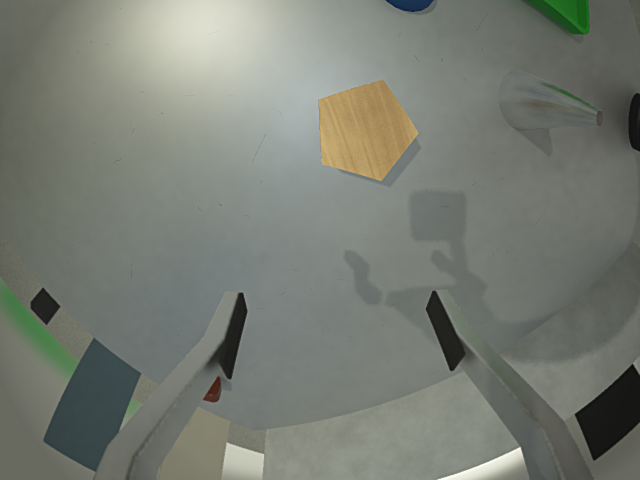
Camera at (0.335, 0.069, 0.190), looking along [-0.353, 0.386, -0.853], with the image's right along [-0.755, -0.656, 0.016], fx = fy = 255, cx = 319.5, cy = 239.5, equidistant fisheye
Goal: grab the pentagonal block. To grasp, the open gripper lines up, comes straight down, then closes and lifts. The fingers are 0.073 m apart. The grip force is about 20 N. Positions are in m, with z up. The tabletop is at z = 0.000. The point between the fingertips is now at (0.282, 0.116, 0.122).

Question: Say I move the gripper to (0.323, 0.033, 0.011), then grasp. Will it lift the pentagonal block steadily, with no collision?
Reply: No

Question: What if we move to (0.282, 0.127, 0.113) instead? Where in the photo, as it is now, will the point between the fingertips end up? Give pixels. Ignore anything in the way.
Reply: (320, 302)

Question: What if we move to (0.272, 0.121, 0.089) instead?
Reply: (342, 270)
